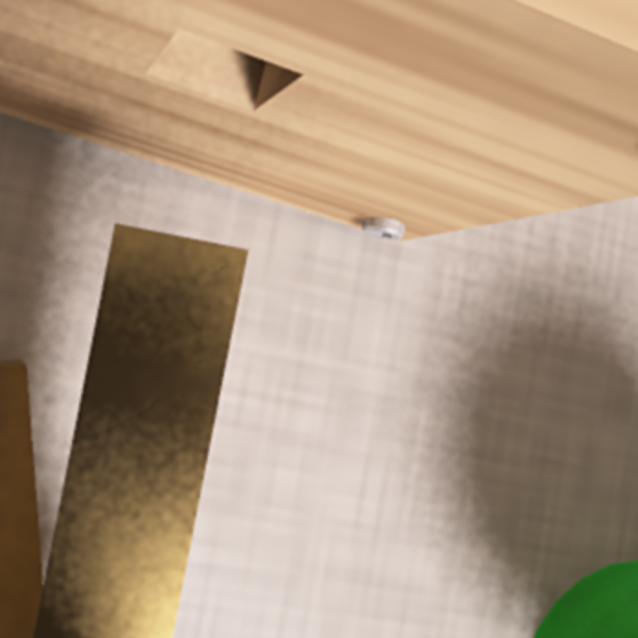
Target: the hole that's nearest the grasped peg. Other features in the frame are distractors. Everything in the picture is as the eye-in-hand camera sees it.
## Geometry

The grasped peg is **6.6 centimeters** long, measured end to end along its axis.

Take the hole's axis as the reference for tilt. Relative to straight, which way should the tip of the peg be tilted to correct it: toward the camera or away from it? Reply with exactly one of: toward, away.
away

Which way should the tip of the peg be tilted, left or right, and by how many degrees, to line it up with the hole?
Right, 3 degrees
